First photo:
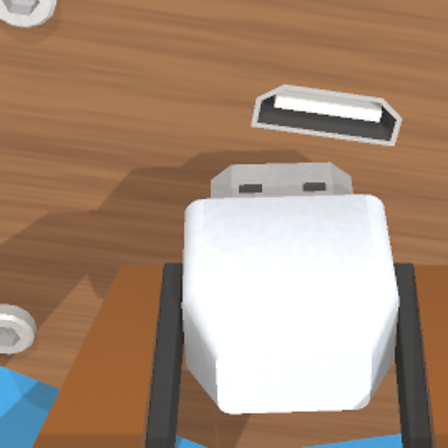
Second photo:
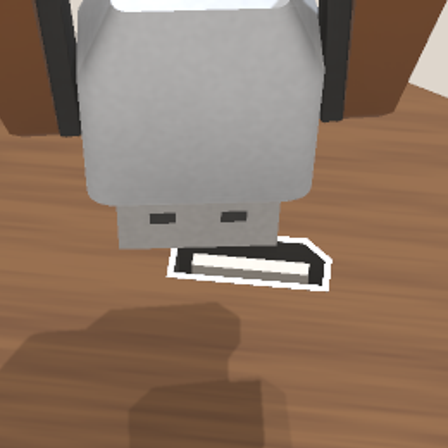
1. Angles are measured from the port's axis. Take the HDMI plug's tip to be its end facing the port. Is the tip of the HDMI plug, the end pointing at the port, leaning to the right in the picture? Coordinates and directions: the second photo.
No

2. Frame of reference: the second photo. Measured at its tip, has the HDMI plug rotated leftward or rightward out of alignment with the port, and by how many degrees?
Leftward, 2°

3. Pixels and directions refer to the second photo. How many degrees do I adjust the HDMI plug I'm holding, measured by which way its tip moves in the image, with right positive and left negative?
2°

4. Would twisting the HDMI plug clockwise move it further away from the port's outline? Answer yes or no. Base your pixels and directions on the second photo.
No

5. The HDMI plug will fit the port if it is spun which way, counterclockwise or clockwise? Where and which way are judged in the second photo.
clockwise

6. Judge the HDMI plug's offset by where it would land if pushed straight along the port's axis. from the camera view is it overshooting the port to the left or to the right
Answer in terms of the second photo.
to the left

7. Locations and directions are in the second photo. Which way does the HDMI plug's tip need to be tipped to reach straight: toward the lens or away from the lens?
Away from the lens, by 3°.

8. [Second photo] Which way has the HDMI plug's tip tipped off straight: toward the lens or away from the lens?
Toward the lens, by 3°.

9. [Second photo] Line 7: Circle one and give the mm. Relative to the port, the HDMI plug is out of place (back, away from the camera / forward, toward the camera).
Forward, toward the camera, 2.4 mm

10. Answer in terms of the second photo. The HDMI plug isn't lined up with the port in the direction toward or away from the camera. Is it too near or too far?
Too near
